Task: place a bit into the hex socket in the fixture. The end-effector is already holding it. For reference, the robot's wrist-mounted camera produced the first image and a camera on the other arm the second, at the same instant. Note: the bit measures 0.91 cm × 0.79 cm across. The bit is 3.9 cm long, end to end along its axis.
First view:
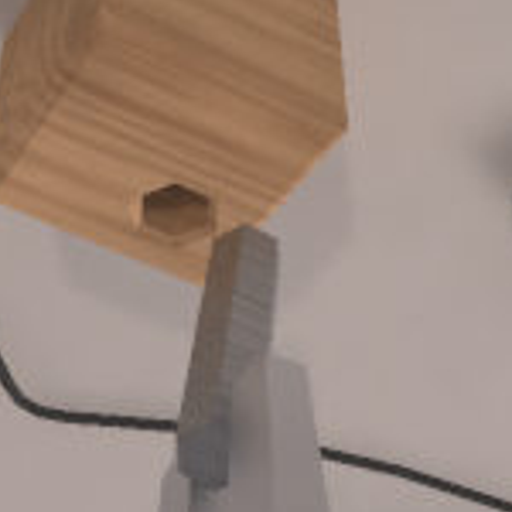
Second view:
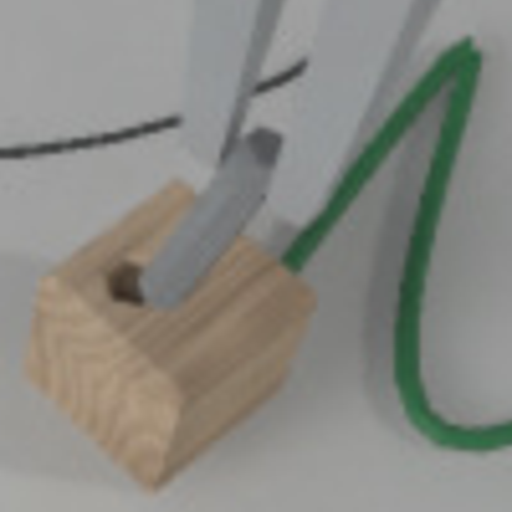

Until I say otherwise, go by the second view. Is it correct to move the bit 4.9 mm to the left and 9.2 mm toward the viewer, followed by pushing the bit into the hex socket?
Not yet. That move goes the wrong way. Tilt the bit's back end 15 degrees to the left and 5 degrees toward the viewer, pivoting on its tip. Twist it 5 degrees clockwise, as seen from its back end. Shift the bit 4.9 mm to the left and 9.2 mm away from the viewer. Then push it straight in.
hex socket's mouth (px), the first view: (174, 216)
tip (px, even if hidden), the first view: (246, 253)
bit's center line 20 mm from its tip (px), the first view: (232, 349)
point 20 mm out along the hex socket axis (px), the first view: (169, 335)
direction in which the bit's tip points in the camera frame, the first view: [0.10, -0.53, 0.84]
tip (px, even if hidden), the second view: (160, 291)
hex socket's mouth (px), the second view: (133, 279)
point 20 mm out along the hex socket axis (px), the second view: (151, 209)
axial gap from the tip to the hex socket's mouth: 11.3 mm
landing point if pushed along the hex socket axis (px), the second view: (150, 329)
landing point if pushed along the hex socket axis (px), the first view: (245, 188)
